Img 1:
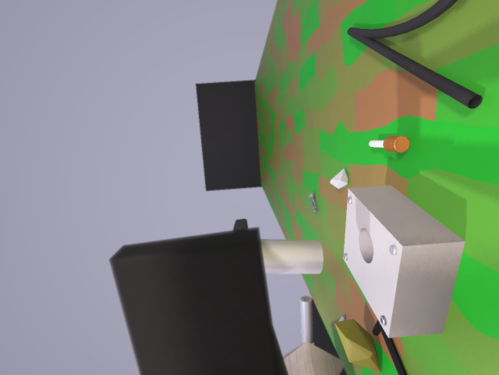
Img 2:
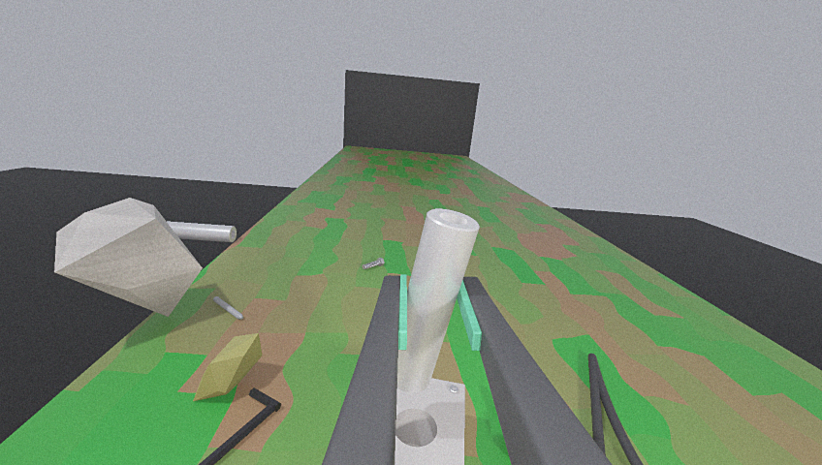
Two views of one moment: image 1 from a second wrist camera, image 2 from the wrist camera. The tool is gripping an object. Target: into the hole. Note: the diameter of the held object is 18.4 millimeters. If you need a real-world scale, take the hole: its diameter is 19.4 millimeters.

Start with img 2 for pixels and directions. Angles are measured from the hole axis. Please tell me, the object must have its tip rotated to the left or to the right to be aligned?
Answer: To the right.
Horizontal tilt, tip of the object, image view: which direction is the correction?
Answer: Right
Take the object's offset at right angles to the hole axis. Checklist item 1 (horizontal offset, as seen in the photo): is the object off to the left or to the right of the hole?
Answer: Left
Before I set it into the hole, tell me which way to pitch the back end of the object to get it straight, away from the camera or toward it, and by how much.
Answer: Away from the camera by 2°
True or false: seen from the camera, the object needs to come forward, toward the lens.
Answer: True
